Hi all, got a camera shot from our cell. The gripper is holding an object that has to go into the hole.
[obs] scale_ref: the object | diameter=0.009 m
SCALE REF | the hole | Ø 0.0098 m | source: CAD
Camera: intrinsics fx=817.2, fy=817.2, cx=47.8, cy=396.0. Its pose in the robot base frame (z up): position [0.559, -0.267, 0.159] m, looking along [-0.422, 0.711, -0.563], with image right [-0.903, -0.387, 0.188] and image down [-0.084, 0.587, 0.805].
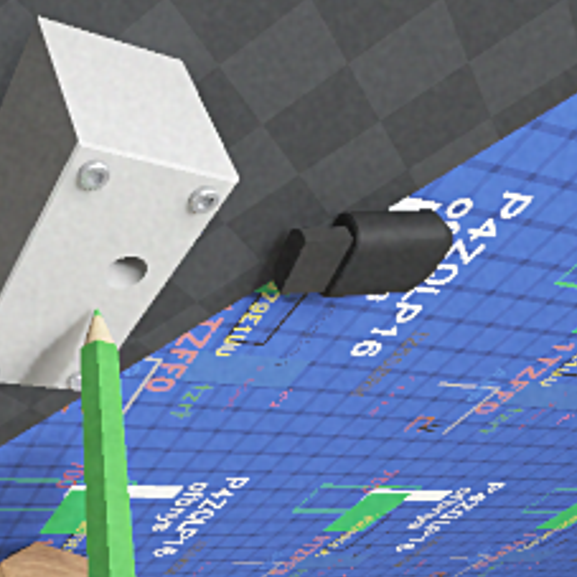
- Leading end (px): [96, 309]
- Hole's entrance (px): [125, 272]
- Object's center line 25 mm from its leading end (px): [101, 394]
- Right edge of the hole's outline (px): [147, 265]
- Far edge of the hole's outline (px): [129, 286]
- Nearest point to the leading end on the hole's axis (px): [128, 280]
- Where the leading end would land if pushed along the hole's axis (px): [94, 302]
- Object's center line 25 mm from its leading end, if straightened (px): [123, 400]
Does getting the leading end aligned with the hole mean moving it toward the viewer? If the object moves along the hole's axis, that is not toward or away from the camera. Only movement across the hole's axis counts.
Yes
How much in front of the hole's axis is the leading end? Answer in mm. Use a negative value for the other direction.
-6.1
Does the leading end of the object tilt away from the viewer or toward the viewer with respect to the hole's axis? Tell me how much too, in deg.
9° away
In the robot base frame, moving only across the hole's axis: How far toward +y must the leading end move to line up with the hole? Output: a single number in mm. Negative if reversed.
-10.0
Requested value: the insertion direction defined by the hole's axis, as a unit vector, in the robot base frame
[0.00, 0.00, -1.00]
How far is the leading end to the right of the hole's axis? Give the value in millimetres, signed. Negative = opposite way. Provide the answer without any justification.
-8.4
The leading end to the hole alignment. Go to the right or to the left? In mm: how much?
8.4 mm right
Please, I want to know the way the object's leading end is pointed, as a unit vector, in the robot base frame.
[-0.21, 0.02, -0.98]
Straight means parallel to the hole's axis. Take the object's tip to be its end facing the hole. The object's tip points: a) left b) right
b
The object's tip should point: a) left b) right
a
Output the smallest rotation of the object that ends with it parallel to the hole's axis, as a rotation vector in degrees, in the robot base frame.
[-1, -12, 0]
